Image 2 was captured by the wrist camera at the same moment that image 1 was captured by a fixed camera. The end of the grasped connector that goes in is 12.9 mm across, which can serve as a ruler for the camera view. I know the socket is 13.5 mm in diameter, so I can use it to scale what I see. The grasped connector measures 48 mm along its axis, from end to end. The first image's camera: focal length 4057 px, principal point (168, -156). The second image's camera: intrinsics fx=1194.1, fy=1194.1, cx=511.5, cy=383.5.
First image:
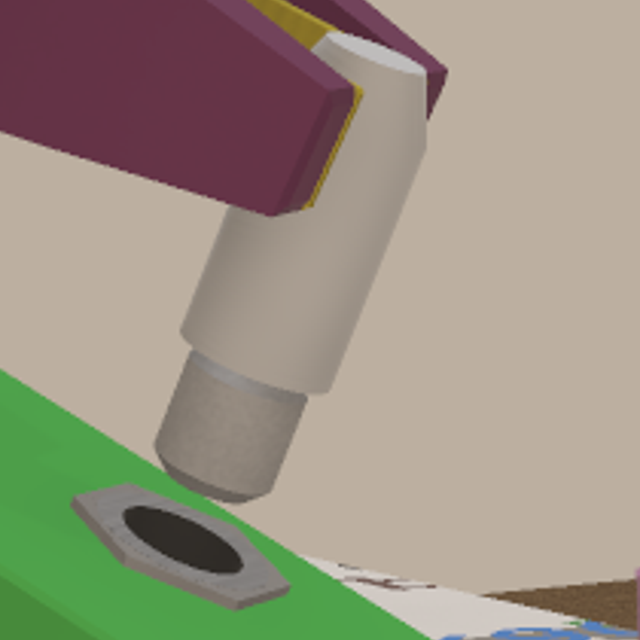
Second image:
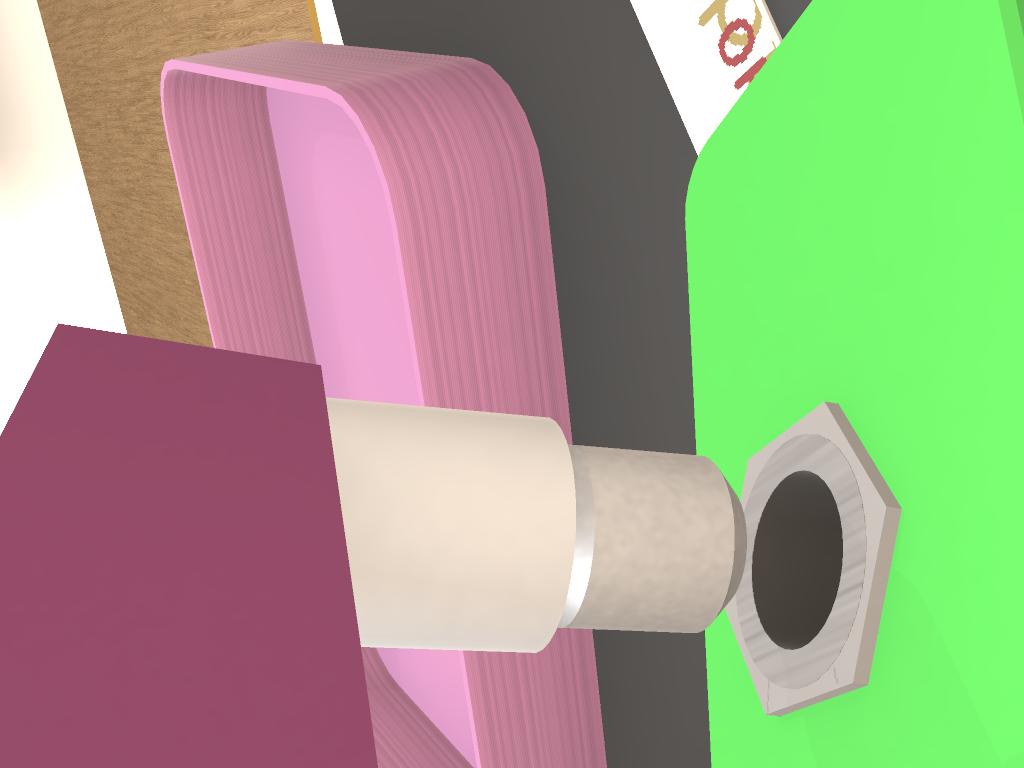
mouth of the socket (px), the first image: (182, 540)
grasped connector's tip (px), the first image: (206, 483)
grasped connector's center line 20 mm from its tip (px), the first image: (276, 304)
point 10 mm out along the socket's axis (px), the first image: (221, 454)
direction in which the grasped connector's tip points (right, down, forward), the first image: [-0.36, 0.92, 0.14]
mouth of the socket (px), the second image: (794, 559)
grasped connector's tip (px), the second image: (718, 544)
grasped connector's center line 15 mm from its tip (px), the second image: (523, 532)
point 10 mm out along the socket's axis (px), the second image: (673, 543)
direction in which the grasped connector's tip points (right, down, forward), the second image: [0.96, 0.09, 0.27]
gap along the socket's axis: 7 mm
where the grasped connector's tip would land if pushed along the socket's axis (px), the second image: (799, 555)
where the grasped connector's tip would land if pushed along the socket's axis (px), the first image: (179, 541)

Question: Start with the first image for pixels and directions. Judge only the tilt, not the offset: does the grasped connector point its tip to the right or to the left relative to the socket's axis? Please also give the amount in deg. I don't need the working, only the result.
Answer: 3° right

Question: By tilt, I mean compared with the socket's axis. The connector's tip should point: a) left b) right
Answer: a

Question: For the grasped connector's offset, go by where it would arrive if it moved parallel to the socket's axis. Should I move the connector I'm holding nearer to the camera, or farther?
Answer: I should move it farther.

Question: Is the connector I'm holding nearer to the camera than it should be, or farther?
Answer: It's nearer than it should be.

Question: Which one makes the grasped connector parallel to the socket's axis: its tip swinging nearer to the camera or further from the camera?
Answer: further

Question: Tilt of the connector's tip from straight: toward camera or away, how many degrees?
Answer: Toward, 2°
